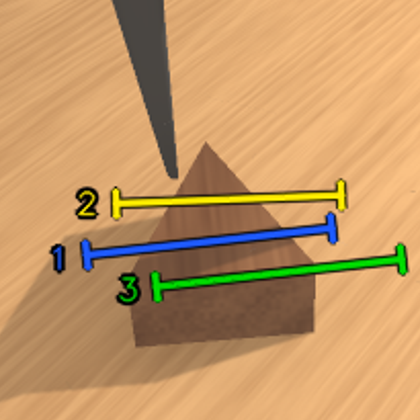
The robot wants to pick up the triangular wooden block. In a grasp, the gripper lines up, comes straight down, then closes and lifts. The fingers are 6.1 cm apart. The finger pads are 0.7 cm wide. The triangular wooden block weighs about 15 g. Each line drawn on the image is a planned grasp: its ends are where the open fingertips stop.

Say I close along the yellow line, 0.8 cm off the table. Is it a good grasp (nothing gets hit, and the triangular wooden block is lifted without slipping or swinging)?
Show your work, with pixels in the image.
Open fingertips: (116, 203) and (341, 195)
Way in: clear.
The fingers overlap it by 1.3 cm from their tips.
Width at the pads: 0.8 cm
Once gripped, the pads press on it about 20° from head-on.
Weight: about 15 g
Center of mass: (217, 258), 2.8 cm horizontally from the middle of where it's gripped
The pads can hold that.
Answer: Yes
